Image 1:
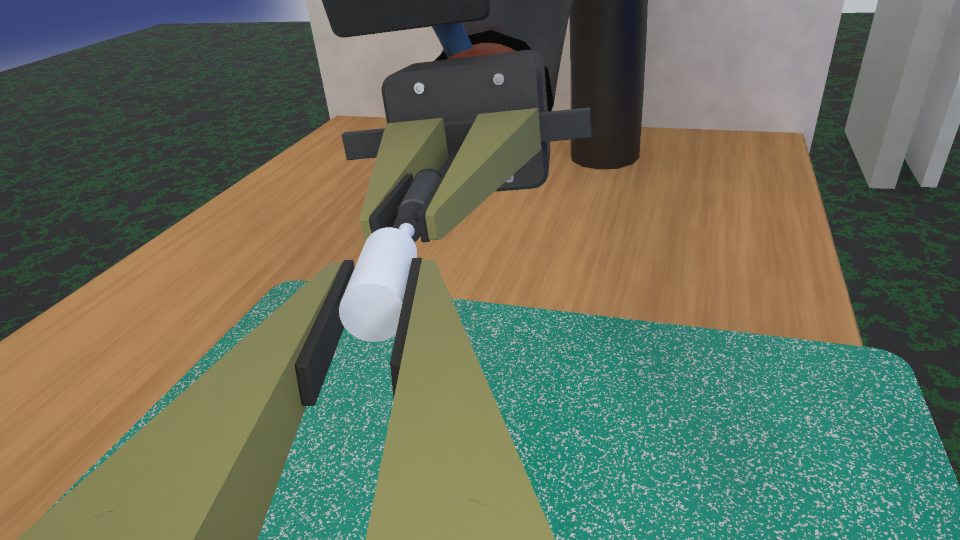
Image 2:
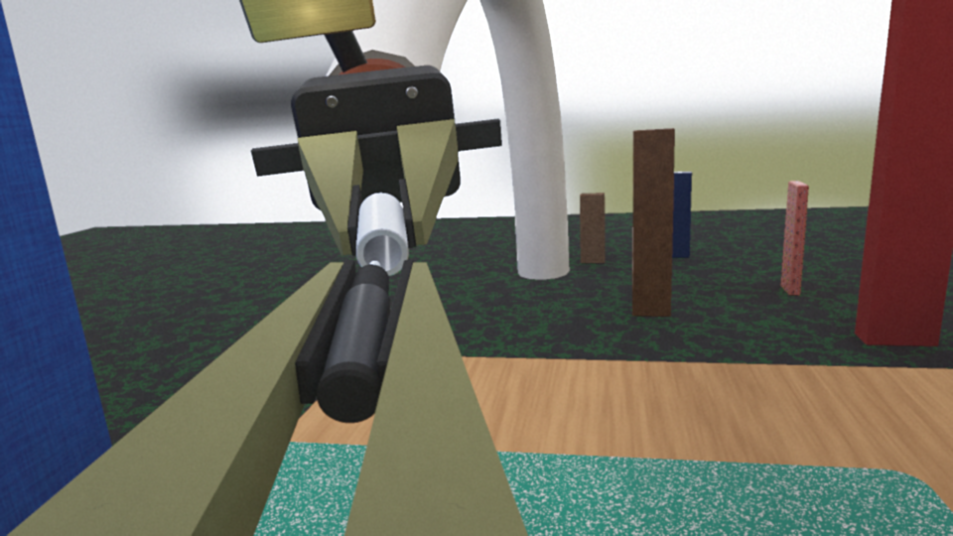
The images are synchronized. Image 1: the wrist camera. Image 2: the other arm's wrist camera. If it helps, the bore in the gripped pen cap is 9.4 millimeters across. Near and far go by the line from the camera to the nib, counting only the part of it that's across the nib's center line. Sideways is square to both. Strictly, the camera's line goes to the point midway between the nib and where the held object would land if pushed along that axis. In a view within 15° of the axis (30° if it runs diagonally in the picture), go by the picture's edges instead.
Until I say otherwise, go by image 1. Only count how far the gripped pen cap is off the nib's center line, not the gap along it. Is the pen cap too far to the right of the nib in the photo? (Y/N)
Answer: N
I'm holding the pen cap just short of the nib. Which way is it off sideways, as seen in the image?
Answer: Left.
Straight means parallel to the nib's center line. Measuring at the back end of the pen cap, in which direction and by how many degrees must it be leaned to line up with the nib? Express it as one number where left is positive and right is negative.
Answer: +4°
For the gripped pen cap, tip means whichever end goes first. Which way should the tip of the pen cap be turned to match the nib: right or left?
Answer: Right
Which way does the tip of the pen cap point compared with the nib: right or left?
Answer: Left
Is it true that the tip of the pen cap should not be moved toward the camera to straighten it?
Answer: No
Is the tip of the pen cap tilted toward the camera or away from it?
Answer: away
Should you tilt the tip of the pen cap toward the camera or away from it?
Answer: toward
